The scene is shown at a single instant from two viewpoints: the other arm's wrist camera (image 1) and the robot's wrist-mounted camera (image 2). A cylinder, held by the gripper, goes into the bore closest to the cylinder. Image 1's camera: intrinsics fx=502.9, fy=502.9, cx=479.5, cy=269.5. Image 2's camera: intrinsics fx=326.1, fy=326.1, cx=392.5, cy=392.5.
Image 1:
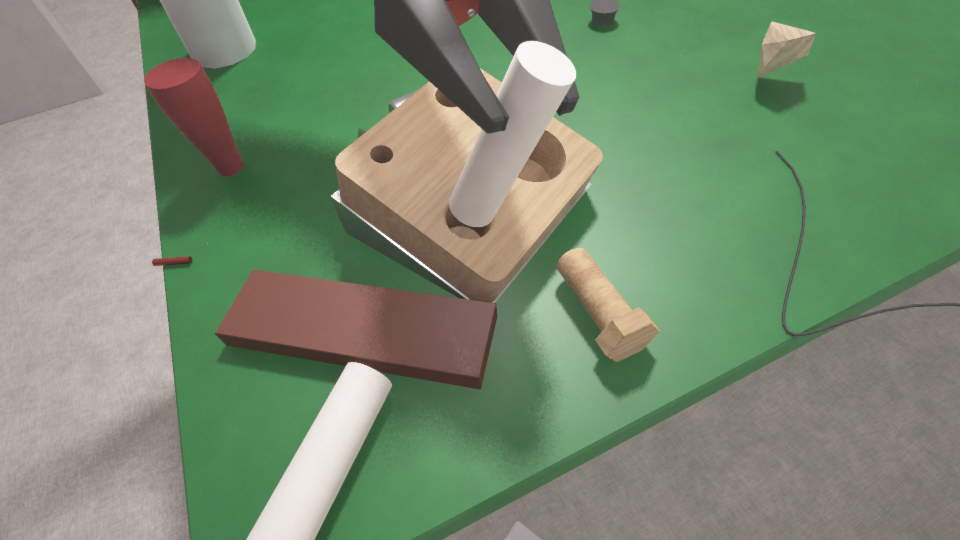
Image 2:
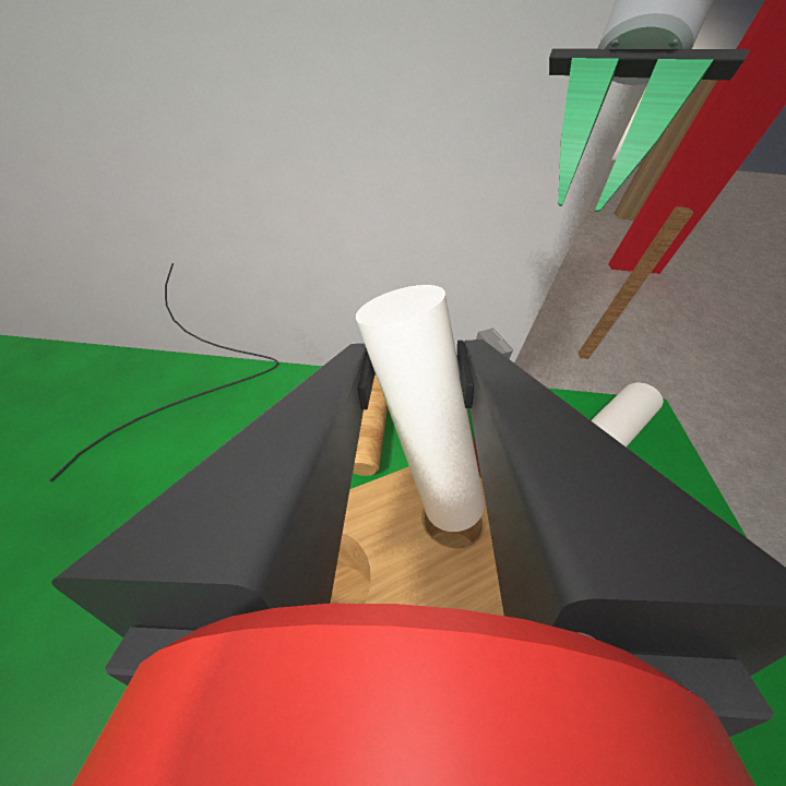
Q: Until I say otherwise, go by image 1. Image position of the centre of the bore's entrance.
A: (469, 217)
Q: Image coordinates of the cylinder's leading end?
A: (471, 207)
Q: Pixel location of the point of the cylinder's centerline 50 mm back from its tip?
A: (499, 154)
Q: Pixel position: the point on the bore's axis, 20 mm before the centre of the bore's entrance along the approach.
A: (473, 201)
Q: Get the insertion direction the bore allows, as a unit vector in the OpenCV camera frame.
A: [-0.16, 0.44, 0.88]
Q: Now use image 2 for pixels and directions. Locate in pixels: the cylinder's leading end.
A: (454, 504)
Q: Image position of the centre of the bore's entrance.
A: (453, 518)
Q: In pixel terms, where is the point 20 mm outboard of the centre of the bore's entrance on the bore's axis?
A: (454, 494)
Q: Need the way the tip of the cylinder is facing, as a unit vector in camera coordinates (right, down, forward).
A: [0.27, 0.79, 0.55]
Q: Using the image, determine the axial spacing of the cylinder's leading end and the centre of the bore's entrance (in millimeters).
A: 12 mm
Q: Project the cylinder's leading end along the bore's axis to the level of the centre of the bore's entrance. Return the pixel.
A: (453, 518)
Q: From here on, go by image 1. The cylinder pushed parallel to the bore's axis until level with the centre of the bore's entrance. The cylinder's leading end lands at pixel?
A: (469, 217)
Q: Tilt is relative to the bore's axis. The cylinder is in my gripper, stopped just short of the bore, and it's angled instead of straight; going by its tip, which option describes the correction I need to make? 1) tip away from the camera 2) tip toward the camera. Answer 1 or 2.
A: 1
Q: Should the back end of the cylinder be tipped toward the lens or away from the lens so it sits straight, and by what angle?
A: Toward the lens, 8.0°
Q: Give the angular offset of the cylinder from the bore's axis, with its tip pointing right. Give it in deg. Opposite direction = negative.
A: -8.4
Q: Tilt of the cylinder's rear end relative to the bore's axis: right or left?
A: Right
